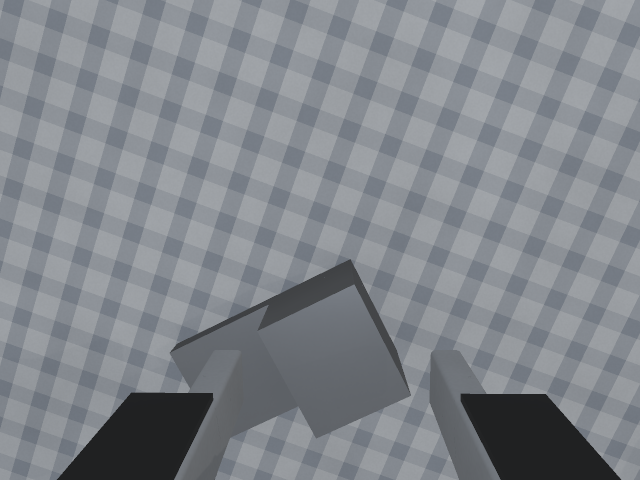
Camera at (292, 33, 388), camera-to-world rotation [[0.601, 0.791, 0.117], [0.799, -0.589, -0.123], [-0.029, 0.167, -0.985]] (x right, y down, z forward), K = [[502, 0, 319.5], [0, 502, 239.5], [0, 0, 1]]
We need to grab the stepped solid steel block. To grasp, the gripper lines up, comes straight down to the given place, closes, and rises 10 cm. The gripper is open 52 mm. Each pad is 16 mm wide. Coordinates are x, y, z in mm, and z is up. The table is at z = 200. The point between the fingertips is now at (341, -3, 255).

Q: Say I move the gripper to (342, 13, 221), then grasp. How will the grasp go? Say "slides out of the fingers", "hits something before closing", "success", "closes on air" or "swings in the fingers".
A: hits something before closing
